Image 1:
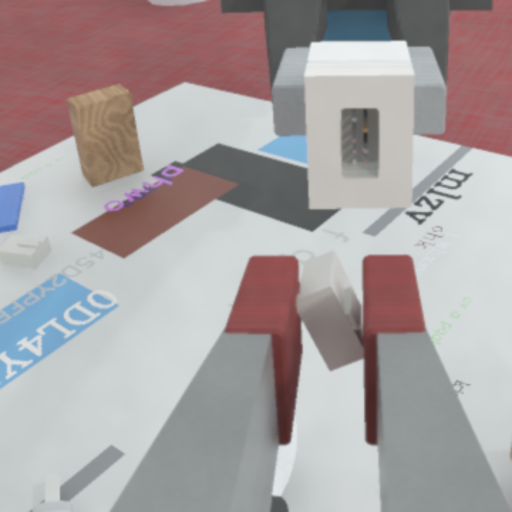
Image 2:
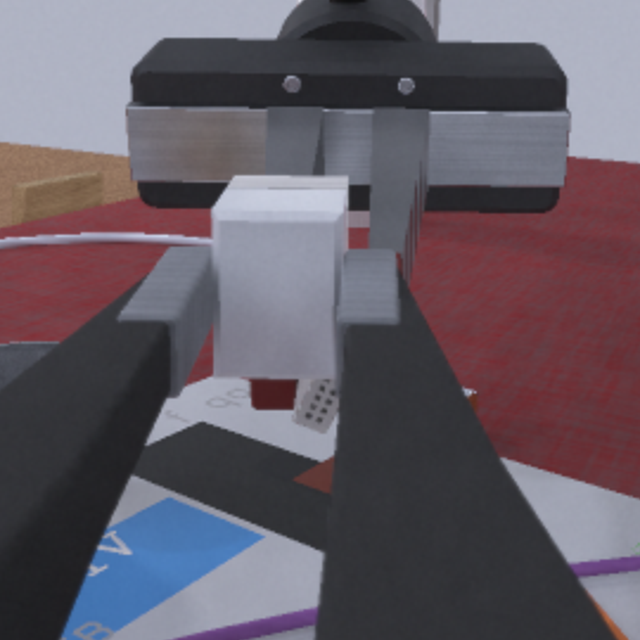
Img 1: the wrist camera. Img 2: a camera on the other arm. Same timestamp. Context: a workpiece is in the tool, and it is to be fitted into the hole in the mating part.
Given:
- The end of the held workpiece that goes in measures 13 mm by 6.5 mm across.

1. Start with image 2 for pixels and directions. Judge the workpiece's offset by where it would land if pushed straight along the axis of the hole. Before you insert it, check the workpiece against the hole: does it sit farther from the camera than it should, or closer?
Farther

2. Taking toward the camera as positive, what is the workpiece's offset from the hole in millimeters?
-26 mm

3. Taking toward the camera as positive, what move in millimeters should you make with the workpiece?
26 mm

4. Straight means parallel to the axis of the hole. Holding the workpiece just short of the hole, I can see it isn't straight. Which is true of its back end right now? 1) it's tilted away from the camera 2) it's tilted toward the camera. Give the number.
2

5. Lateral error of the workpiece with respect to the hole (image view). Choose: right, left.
Right
